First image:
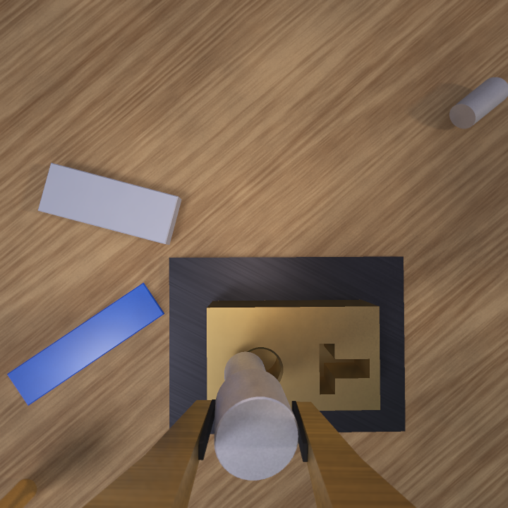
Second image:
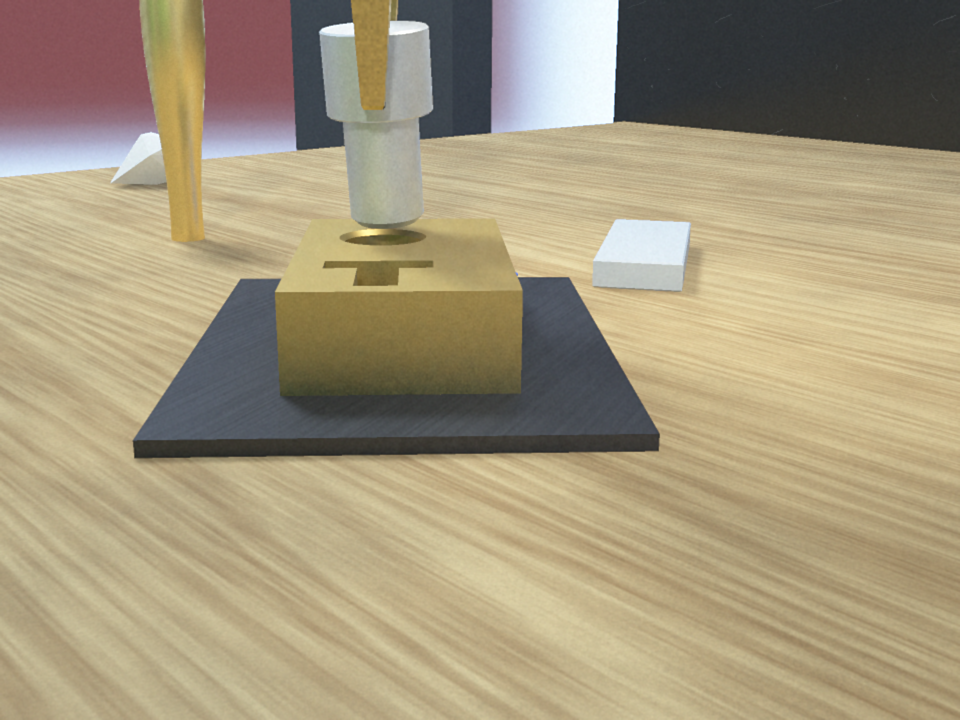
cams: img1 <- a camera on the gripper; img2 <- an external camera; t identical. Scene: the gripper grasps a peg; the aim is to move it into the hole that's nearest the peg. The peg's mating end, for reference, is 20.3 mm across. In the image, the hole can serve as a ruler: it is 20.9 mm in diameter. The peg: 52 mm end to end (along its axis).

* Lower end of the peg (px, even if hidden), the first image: (244, 369)
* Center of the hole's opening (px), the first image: (260, 369)
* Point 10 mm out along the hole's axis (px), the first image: (261, 377)
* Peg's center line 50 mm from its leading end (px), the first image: (256, 436)
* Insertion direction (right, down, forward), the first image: [-0.01, 0.01, 1.00]
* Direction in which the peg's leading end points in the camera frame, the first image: [-0.12, -0.04, 0.99]
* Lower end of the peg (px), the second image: (387, 220)
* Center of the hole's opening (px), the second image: (382, 236)
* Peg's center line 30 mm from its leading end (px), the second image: (380, 111)
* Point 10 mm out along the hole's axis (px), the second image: (382, 200)
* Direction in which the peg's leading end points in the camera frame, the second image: [0.04, 0.92, 0.39]
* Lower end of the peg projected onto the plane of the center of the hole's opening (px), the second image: (388, 231)
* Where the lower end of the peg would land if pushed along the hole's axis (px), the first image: (244, 367)
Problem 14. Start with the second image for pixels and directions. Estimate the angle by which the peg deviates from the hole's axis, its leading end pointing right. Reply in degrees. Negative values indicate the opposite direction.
+3
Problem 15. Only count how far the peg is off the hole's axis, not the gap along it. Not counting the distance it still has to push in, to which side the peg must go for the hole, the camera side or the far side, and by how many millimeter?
To the camera side, 8.5 mm.
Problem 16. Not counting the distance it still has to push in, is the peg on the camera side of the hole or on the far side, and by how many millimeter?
On the far side, 8.5 mm.
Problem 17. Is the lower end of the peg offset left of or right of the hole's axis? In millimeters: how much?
Right, 1.5 mm
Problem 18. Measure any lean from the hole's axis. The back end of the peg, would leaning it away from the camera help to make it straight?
Yes
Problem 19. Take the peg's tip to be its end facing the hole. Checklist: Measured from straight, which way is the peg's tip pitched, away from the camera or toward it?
The tip is pitched 6° away from the camera.
